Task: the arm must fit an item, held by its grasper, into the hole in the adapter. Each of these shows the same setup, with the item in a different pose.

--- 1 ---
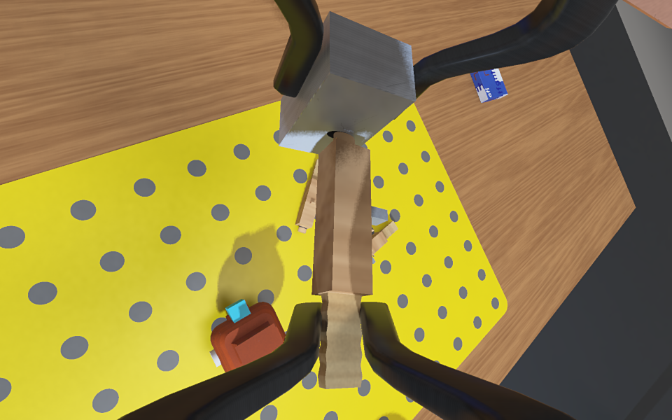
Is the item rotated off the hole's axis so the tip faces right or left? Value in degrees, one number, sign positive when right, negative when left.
2
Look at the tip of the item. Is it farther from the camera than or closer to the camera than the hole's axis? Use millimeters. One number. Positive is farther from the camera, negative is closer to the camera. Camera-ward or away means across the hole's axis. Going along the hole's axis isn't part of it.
0
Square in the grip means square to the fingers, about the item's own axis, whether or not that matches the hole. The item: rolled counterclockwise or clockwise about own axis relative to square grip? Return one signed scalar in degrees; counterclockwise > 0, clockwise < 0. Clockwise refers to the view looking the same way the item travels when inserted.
-31

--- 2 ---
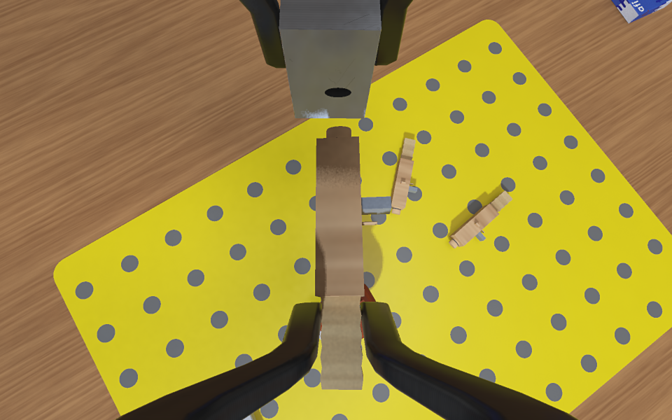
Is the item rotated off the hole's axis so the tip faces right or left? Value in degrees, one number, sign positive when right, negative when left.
0
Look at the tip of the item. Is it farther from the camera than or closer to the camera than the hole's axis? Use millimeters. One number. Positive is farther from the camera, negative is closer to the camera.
-2
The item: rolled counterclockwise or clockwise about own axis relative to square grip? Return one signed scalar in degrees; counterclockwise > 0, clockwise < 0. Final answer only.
4

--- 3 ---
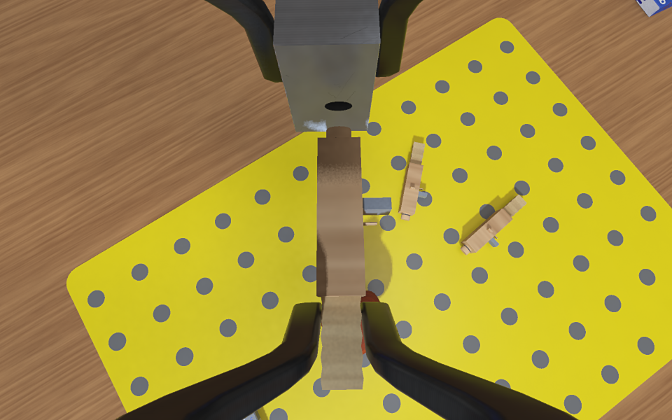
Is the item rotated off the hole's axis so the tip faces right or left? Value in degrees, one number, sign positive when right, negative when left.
0
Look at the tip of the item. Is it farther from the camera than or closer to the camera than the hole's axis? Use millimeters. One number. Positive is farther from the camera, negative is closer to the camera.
0
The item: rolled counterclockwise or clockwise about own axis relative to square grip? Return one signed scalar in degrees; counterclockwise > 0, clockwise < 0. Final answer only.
0
